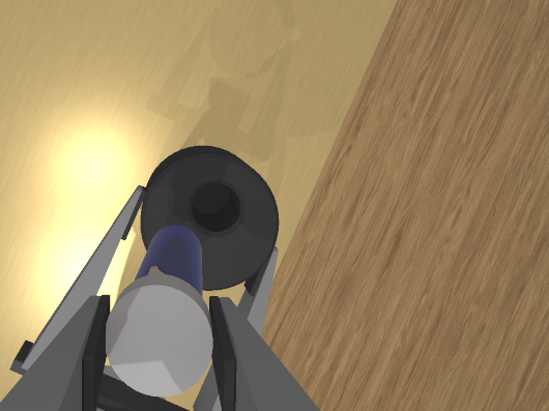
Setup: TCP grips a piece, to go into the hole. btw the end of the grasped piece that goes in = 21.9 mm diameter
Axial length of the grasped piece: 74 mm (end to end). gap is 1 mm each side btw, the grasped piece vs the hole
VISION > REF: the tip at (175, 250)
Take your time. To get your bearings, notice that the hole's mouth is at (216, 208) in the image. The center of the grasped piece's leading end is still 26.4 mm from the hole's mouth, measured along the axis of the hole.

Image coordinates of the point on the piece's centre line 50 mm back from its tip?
(166, 299)
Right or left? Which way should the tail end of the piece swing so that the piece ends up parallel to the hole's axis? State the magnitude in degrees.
right, 4°
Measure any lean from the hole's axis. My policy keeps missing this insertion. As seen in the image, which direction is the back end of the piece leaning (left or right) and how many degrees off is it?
Left, 4 degrees
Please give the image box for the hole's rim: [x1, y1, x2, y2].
[191, 184, 241, 233]
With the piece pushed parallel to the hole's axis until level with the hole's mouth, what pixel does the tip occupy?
(173, 230)
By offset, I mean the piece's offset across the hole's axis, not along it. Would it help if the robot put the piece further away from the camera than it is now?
No
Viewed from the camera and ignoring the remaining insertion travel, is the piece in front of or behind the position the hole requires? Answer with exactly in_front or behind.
behind
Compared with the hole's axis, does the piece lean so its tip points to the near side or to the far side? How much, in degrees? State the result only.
far side, 6°
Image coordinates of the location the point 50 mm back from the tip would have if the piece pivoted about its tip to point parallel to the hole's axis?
(181, 313)
